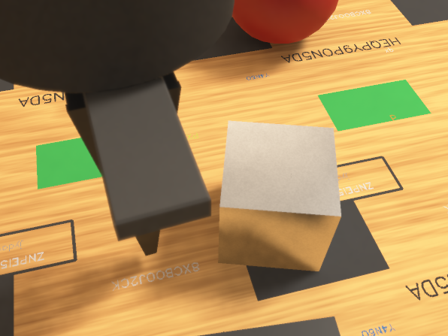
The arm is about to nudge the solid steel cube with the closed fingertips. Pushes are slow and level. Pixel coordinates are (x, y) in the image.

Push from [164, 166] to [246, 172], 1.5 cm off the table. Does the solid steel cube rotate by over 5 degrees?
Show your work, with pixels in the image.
In the image, it goes mostly right.
The center of mass is at [274, 197]. Projected to the push's height, it's at [272, 207].
The push's line passes above the center of mass.
Pushing right, above the center of mass, turns it clockwise.
Answer: Yes.
